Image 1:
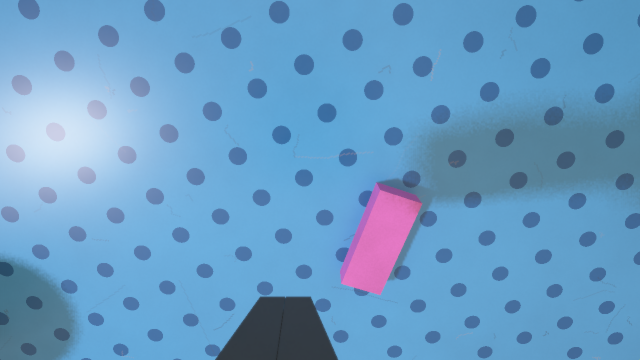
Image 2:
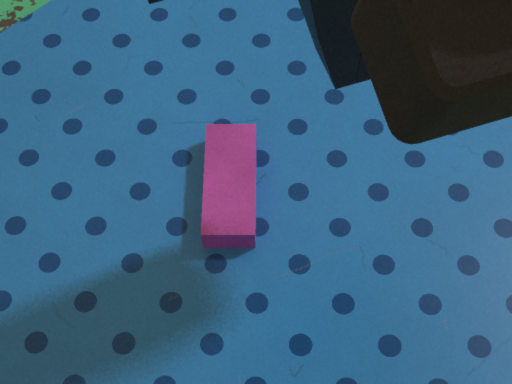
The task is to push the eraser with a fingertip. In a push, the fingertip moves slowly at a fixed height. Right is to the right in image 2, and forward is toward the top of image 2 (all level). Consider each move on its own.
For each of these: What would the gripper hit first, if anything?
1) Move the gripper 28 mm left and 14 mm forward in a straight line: Nothing
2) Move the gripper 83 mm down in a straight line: The table
